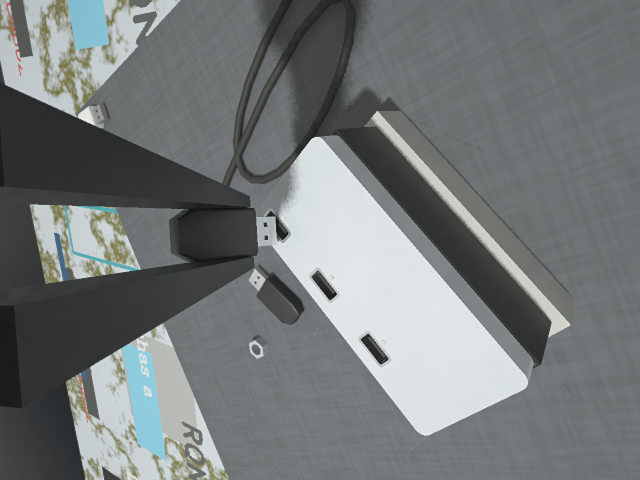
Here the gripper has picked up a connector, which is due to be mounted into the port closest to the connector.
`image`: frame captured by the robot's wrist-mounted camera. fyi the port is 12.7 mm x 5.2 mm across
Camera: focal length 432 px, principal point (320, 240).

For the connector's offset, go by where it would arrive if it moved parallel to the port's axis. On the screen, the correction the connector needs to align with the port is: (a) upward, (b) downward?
(a) upward

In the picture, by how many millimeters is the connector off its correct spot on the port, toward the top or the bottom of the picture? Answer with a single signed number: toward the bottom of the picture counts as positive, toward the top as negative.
+1.5 mm

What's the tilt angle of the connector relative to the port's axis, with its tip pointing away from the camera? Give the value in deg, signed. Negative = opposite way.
-8

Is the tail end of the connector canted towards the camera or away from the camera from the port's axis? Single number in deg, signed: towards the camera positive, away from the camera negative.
-8

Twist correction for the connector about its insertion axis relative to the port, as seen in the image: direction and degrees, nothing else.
counterclockwise 35°

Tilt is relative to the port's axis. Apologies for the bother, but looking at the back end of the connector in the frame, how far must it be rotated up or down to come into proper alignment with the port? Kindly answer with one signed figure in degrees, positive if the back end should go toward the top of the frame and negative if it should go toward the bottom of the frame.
-13°

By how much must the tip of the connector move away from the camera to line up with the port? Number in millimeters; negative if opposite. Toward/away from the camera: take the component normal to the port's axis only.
-1.5
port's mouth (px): (276, 225)
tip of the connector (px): (273, 230)
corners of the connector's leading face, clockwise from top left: (268, 216), (275, 216), (277, 245), (270, 245)
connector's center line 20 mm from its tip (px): (233, 233)
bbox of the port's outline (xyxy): [264, 210, 289, 240]
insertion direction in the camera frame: [0.53, -0.24, 0.81]
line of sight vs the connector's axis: 50°
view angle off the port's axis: 41°
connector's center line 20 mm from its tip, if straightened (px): (240, 242)
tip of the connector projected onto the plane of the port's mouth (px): (275, 229)
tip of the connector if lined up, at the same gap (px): (274, 226)
